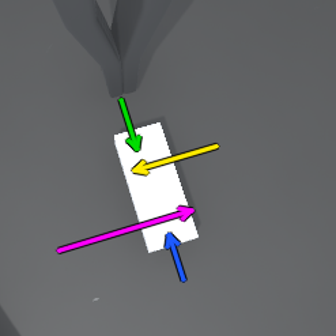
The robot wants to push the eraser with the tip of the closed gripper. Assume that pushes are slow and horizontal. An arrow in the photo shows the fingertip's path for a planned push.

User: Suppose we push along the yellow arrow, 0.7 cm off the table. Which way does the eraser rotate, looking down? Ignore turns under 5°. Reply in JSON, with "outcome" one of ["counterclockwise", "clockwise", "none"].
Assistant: {"outcome": "counterclockwise"}
